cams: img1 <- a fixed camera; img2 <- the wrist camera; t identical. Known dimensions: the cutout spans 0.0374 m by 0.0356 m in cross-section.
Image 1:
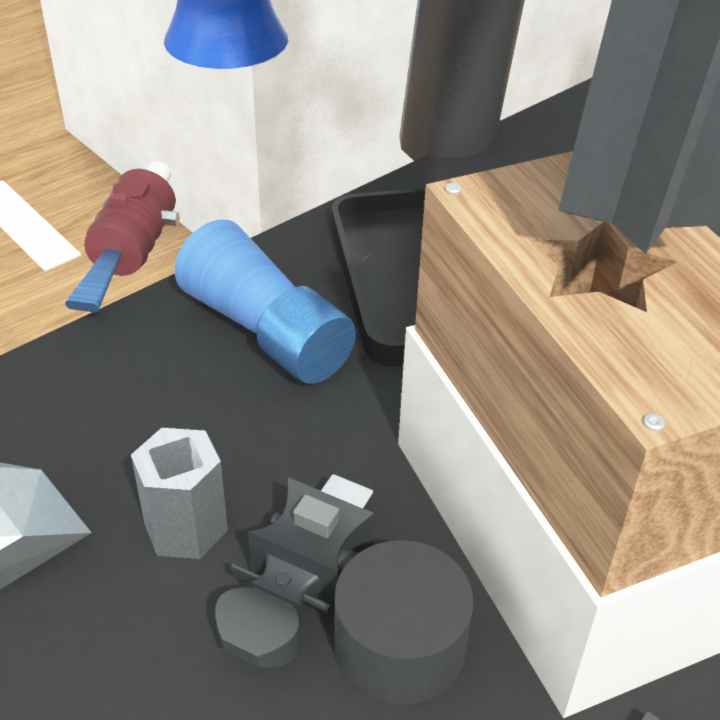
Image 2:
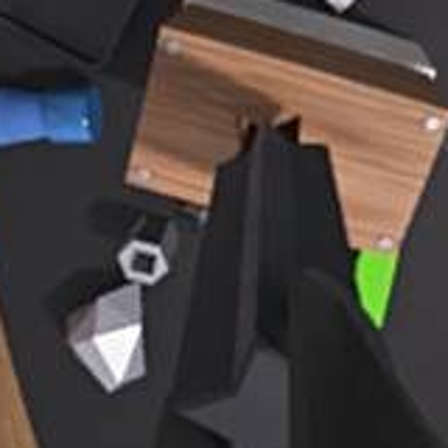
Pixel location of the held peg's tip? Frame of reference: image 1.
[632, 206]

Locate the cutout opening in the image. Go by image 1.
[601, 264]

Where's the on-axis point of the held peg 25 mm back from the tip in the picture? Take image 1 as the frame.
[662, 114]

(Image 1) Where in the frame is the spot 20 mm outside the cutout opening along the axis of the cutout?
[616, 197]

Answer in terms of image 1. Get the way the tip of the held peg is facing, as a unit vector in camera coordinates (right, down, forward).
[-0.07, 0.71, 0.70]

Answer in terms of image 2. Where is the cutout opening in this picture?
[269, 157]

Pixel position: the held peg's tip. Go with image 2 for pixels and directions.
[275, 169]

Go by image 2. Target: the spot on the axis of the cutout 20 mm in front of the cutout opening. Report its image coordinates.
[265, 179]

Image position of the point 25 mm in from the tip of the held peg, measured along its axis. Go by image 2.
[276, 201]

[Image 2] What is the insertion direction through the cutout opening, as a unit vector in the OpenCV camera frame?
[0.06, -0.37, 0.93]

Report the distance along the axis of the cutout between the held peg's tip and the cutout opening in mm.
18 mm

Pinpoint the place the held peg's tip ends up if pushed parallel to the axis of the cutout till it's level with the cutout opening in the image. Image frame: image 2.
[278, 150]

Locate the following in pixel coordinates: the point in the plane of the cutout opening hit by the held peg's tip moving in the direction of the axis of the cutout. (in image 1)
[618, 266]

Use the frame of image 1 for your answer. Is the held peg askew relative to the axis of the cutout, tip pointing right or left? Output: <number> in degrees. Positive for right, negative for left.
-3

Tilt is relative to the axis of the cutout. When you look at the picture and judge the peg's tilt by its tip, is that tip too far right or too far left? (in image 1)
The tip is too far left.

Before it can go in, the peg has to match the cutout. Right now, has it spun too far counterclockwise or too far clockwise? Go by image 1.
clockwise

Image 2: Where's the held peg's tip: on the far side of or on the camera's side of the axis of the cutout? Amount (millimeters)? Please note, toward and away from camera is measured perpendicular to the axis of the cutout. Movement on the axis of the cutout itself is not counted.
3 mm to the camera's side

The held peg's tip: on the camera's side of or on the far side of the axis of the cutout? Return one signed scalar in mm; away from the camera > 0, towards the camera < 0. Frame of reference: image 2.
-3
